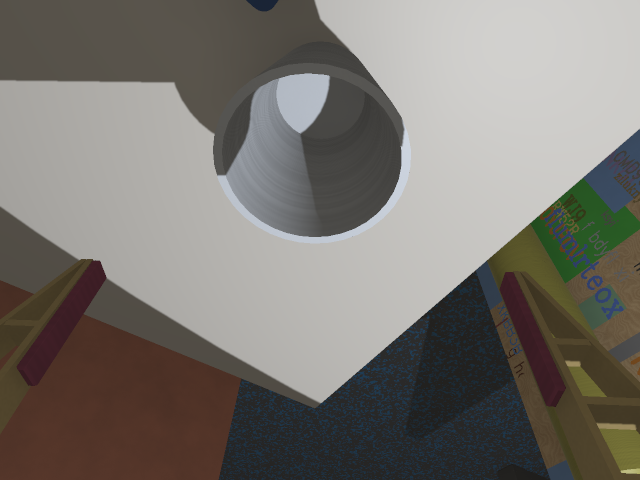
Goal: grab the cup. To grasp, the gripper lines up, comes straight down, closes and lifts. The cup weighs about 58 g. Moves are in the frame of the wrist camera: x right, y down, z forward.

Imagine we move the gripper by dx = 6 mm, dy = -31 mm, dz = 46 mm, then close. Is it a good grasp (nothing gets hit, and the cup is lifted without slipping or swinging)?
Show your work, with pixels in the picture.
Open fingertips: (178, 178) and (465, 184)
Their height above the table: 91 mm
Way in: clear.
Between the pads: nothing. They close 10 mm short of it.
Answer: No.
